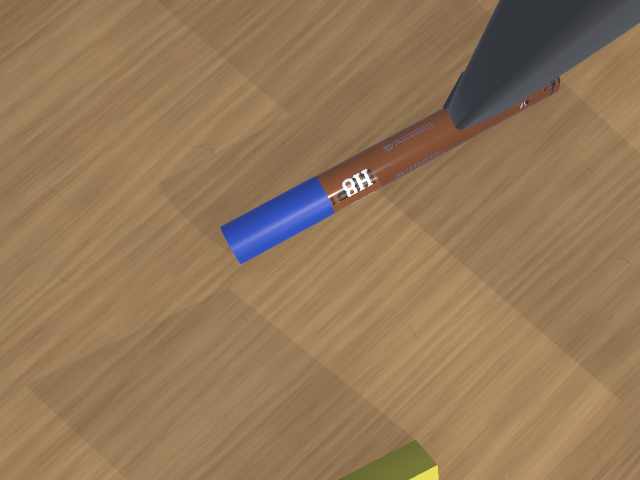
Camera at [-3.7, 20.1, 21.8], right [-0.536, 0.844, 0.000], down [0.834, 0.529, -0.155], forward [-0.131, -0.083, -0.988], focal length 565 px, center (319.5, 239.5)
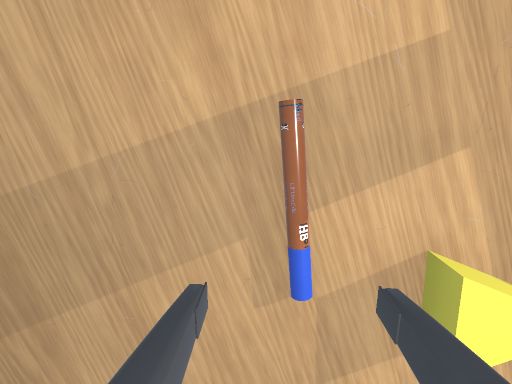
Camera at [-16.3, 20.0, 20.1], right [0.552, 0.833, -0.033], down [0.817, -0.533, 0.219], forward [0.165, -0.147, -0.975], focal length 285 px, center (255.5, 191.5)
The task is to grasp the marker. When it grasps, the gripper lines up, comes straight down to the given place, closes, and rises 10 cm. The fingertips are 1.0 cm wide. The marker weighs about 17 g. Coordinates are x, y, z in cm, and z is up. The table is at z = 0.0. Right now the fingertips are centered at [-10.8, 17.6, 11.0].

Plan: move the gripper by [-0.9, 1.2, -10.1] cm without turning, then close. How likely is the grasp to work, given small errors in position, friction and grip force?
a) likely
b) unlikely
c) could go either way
c

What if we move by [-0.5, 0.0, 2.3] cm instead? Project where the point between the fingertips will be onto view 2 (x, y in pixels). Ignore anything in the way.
[289, 331]

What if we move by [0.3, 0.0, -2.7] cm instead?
[290, 267]

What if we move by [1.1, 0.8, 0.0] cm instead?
[327, 309]

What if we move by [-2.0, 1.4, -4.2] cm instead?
[286, 199]
